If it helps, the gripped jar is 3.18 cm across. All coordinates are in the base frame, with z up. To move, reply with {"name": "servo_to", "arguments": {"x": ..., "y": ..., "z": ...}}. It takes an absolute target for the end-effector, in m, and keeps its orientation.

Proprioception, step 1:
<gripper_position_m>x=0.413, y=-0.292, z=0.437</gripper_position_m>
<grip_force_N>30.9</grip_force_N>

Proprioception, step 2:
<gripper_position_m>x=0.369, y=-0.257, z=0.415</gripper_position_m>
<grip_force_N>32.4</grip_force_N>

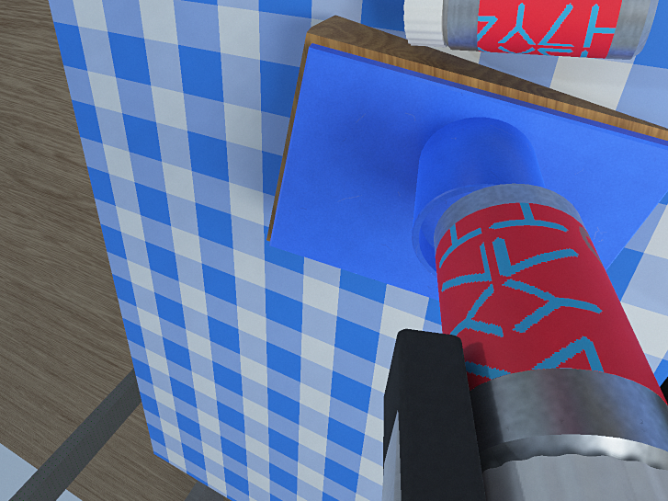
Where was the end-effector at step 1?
x=0.413, y=-0.292, z=0.437

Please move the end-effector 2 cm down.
{"name": "servo_to", "arguments": {"x": 0.369, "y": -0.257, "z": 0.395}}

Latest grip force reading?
32.4 N
